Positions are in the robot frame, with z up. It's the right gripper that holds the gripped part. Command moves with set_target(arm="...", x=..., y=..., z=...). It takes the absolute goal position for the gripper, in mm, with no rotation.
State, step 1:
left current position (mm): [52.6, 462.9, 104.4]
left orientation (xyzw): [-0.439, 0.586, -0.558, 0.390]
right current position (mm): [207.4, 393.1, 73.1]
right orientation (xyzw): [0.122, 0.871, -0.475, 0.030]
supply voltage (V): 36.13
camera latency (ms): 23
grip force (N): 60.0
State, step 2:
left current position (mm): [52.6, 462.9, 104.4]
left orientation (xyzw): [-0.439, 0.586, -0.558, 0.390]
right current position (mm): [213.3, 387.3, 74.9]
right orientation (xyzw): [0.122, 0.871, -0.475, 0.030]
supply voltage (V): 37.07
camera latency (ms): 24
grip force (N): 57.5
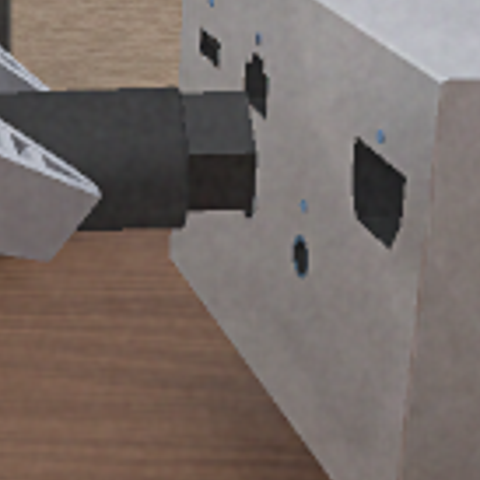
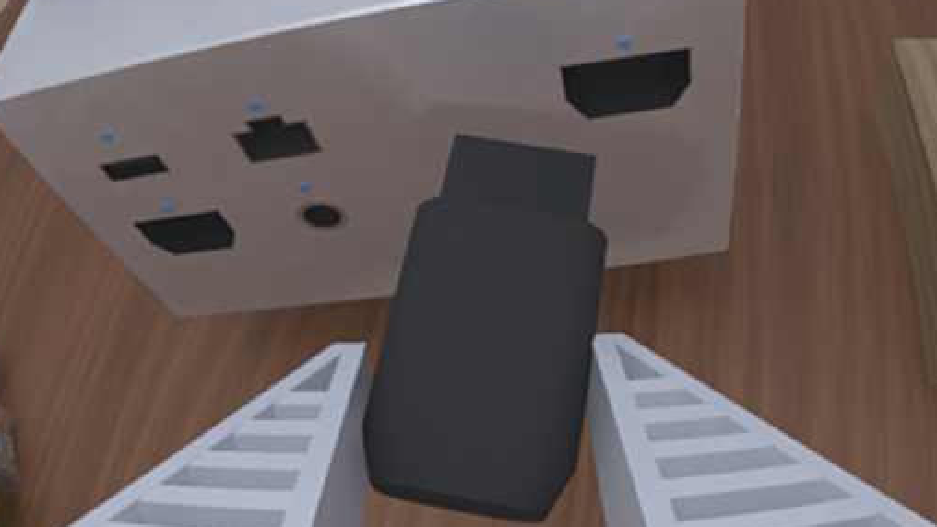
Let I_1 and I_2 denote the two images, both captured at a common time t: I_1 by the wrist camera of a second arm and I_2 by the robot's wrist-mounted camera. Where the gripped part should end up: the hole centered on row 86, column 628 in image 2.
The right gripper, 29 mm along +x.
set_target(arm="right", x=242.3, y=387.3, z=74.9)
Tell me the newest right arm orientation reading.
[0.122, 0.871, -0.475, 0.030]
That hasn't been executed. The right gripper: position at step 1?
[207.4, 393.1, 73.1]
